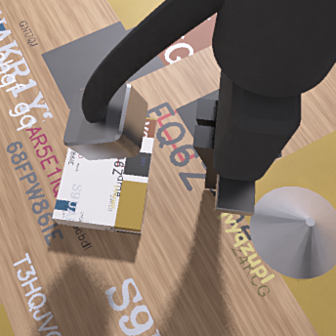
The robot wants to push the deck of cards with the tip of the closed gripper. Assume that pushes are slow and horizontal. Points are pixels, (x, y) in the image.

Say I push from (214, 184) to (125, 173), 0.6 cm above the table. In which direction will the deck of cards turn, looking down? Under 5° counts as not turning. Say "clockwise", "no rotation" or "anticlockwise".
no rotation
